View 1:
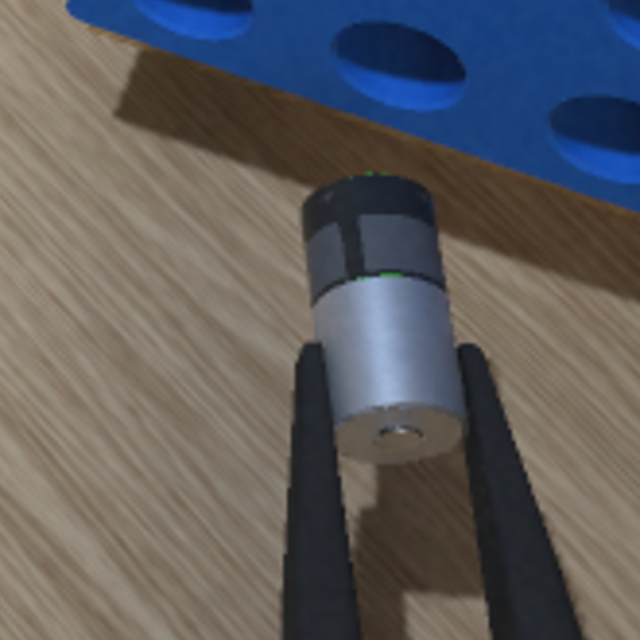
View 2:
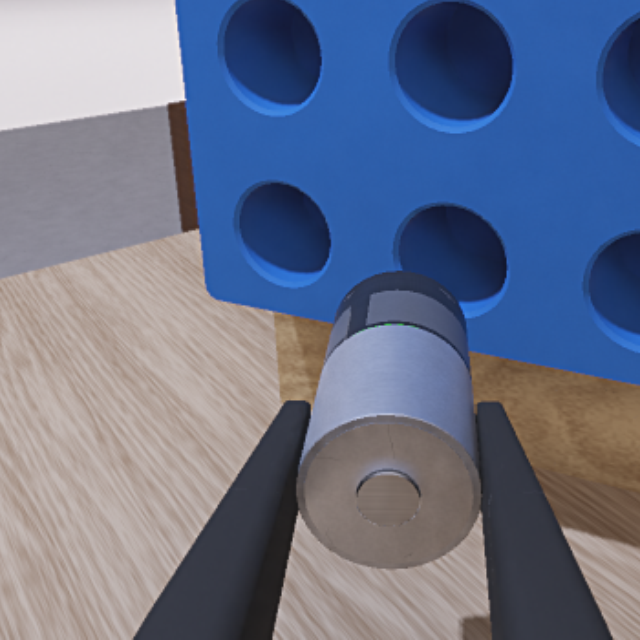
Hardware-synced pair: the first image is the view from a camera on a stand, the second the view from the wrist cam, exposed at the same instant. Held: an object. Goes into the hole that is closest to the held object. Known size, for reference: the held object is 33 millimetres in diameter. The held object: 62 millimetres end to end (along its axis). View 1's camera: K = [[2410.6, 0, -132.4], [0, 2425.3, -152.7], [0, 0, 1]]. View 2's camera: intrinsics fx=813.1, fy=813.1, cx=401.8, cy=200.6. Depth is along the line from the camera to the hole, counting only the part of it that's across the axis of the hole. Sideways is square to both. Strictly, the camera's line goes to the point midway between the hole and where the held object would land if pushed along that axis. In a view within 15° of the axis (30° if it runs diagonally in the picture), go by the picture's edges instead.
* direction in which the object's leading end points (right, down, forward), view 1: [0.01, -0.78, 0.63]
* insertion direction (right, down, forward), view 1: [0.38, -0.73, 0.57]
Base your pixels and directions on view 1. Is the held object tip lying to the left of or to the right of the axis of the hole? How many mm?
right, 3 mm
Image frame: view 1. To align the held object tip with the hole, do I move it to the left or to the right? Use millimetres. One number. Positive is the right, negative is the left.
-3
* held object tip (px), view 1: [366, 207]
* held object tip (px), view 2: [399, 331]
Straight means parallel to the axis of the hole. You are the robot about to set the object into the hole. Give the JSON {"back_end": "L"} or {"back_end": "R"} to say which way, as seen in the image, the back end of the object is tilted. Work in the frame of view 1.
{"back_end": "R"}
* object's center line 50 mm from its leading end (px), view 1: [392, 392]
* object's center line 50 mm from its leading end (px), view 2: [391, 456]
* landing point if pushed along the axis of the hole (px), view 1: [409, 71]
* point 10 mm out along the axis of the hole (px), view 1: [388, 97]
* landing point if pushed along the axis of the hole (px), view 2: [459, 264]
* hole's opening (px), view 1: [398, 66]
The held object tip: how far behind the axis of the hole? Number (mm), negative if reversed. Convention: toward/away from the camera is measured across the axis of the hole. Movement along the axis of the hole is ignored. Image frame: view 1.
0
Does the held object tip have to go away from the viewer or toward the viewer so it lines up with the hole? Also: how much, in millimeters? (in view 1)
0 mm
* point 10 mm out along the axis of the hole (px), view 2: [437, 275]
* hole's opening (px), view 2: [449, 261]
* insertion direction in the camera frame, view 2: [0.40, -0.32, 0.86]
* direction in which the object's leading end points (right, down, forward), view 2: [0.03, -0.32, 0.95]
